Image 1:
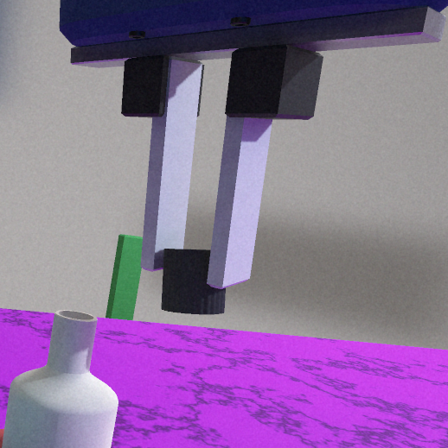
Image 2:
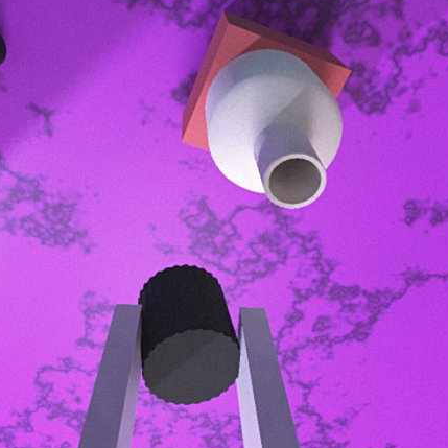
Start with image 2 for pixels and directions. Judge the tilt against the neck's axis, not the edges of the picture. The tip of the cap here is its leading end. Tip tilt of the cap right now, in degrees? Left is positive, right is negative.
+8°

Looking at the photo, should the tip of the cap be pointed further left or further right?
It should be pointed further right.

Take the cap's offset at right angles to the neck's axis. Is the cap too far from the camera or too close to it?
Too far from the camera, by 24 mm.

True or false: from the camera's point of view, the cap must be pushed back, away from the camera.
False

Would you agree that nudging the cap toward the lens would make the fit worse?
No

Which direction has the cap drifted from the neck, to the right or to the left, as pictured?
It has drifted to the left.

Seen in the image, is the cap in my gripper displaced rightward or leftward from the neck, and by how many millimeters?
Leftward, 31 mm
